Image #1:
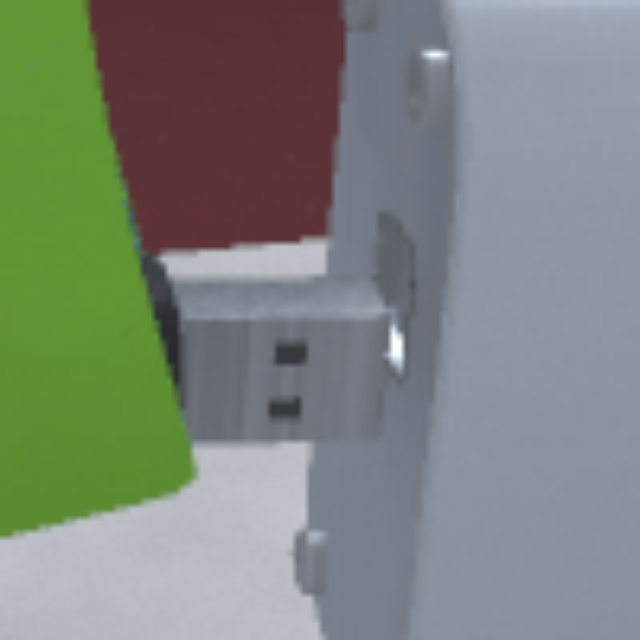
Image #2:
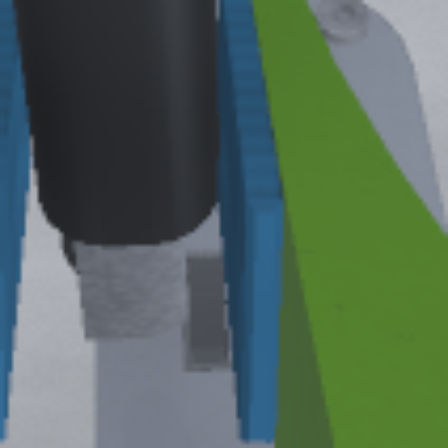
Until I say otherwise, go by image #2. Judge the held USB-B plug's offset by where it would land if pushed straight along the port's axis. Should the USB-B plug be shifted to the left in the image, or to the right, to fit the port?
It should be shifted to the right.
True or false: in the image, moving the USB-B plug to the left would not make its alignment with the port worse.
False
